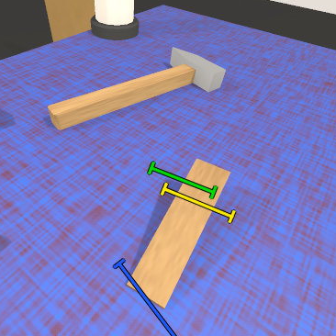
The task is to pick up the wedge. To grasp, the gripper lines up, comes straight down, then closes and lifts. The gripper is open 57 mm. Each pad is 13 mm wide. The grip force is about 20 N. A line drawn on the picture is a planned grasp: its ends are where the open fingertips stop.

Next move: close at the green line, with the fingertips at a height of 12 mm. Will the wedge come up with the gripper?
No.
